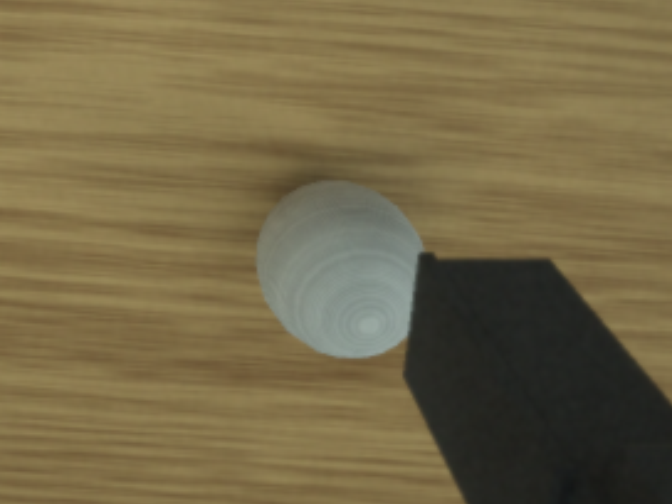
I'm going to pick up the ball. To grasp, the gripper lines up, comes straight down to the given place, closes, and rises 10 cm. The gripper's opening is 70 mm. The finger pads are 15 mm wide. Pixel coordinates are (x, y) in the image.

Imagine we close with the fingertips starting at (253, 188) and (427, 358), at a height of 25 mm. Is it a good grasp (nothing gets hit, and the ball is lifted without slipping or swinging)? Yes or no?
Yes
